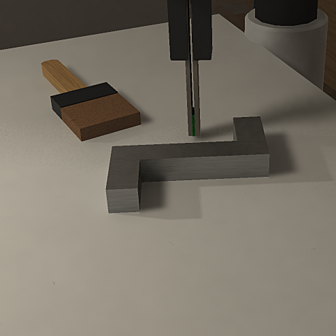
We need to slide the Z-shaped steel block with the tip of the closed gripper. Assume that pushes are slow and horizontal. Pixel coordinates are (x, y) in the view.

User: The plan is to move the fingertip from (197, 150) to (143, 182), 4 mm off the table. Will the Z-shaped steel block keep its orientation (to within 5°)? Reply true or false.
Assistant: false
